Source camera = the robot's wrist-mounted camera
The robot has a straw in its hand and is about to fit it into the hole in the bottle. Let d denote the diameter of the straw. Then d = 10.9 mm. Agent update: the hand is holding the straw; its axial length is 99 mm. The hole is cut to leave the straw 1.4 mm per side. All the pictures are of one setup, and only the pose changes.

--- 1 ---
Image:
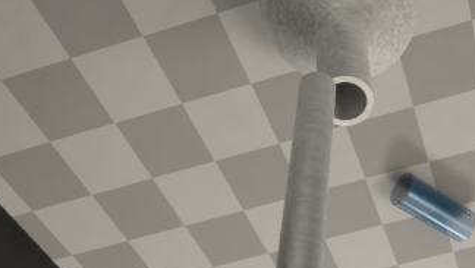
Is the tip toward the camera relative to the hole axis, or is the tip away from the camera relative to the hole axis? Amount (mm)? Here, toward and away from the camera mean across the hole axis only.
Toward, 9 mm
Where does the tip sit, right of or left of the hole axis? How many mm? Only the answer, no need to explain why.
Left, 8 mm
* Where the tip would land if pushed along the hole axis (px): [317, 75]
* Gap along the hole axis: 7 mm

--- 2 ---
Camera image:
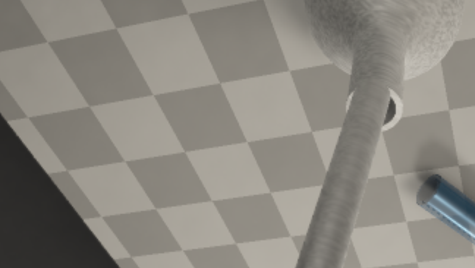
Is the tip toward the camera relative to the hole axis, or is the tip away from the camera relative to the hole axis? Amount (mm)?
Toward, 10 mm
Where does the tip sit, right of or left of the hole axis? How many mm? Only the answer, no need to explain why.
Left, 1 mm
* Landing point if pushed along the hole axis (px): [374, 81]
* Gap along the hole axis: 7 mm

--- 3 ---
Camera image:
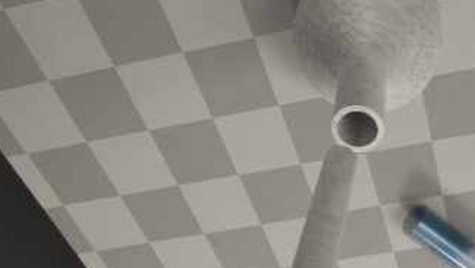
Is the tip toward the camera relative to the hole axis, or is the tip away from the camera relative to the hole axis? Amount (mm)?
Away, 5 mm
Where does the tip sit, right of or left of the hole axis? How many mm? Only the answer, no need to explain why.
Left, 4 mm
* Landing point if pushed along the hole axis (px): [343, 141]
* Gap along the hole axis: 12 mm

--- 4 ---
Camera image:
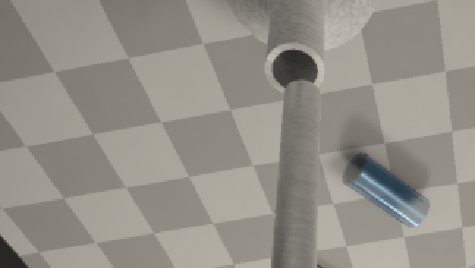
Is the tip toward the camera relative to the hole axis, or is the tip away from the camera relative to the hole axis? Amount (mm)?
Away, 5 mm
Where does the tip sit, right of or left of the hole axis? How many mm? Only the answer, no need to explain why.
Right, 3 mm
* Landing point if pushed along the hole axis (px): [302, 84]
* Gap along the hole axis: 6 mm

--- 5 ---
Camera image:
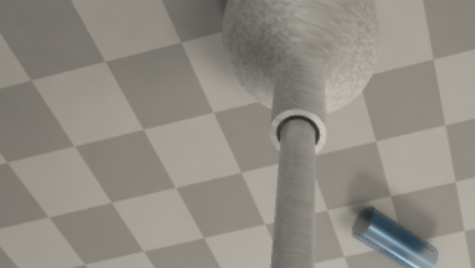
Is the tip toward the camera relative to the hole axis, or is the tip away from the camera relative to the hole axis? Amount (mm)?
0 mm
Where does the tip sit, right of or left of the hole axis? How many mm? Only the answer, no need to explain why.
0 mm
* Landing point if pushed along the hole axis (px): [298, 134]
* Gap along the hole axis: 0 mm

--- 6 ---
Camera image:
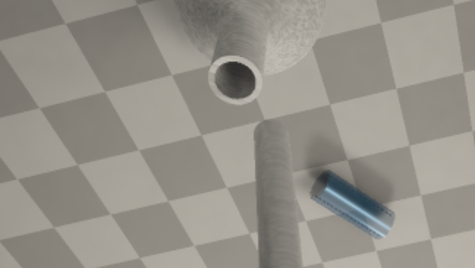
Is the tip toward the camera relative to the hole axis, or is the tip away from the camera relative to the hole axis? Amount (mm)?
Away, 2 mm
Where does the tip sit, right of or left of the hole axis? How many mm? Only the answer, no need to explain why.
Right, 14 mm
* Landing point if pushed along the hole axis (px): [275, 94]
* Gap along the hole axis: 26 mm

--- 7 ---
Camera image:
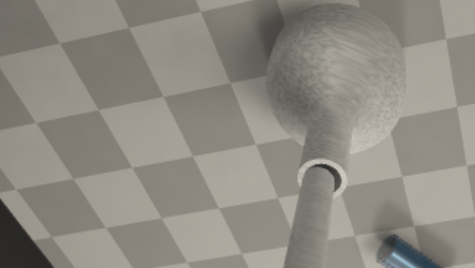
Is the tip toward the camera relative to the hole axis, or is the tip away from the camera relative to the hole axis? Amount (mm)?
Toward, 9 mm
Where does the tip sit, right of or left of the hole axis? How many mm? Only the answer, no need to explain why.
Left, 1 mm
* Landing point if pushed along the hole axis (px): [322, 158]
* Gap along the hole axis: 15 mm

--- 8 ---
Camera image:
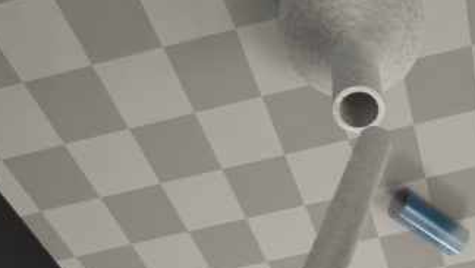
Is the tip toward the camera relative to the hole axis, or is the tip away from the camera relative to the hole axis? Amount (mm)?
Toward, 1 mm
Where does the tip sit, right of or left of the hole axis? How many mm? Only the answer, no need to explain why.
Right, 5 mm
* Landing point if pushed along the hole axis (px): [371, 107]
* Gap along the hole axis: 21 mm
